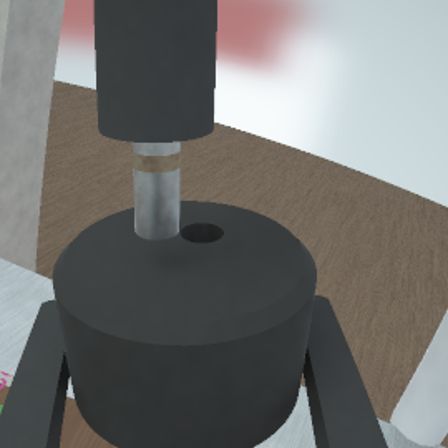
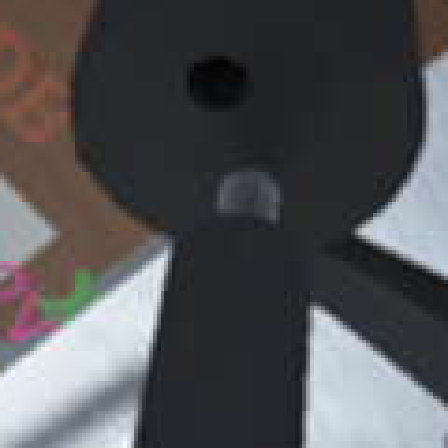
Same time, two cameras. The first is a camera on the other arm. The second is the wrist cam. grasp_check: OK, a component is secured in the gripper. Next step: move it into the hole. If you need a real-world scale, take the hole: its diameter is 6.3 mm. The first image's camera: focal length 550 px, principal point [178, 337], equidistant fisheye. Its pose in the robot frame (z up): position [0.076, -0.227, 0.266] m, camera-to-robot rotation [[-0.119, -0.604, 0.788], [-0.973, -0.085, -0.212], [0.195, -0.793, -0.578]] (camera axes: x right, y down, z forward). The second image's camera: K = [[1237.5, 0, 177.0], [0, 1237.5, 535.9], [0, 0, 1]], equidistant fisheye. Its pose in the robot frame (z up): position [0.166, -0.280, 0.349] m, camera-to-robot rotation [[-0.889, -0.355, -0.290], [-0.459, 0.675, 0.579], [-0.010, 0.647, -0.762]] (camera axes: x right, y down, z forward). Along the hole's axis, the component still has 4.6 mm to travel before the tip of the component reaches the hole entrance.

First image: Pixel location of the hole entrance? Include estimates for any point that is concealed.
[201, 232]

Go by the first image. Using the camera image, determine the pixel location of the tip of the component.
[157, 231]

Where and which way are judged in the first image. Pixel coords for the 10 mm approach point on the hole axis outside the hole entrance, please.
[201, 167]

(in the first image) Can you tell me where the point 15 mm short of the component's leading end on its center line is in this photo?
[156, 114]

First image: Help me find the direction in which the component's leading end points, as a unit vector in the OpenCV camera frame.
[-0.01, 0.80, 0.60]

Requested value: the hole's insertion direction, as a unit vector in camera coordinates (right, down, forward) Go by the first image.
[0.02, 0.78, 0.62]

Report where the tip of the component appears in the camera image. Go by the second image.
[249, 191]

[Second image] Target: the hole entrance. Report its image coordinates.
[218, 83]

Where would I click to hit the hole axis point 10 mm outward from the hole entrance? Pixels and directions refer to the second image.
[210, 140]

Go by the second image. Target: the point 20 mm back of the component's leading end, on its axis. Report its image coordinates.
[234, 319]

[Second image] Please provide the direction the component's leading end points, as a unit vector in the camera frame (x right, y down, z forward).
[0.11, -0.76, 0.65]

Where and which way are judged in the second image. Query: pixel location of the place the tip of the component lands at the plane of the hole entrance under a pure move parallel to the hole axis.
[252, 165]

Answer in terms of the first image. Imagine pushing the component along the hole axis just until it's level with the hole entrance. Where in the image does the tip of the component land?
[158, 262]

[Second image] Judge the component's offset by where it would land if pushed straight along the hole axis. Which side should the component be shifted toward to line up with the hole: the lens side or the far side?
the lens side

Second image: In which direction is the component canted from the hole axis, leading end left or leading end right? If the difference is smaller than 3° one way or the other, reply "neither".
neither

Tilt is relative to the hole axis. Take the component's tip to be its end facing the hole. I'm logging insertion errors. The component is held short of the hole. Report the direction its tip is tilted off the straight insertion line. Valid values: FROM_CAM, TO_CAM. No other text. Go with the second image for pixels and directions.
FROM_CAM

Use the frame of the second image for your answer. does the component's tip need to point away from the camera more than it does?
no
